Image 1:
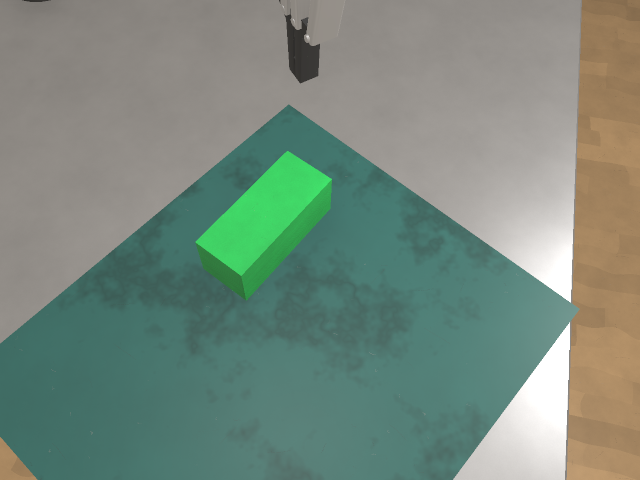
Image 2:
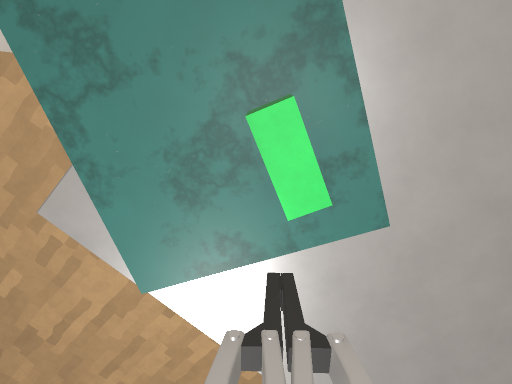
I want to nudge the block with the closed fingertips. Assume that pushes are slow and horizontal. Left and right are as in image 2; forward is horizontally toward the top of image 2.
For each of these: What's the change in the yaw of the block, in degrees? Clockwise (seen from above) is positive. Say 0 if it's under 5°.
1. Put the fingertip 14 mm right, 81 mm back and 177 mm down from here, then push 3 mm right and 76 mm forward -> 0
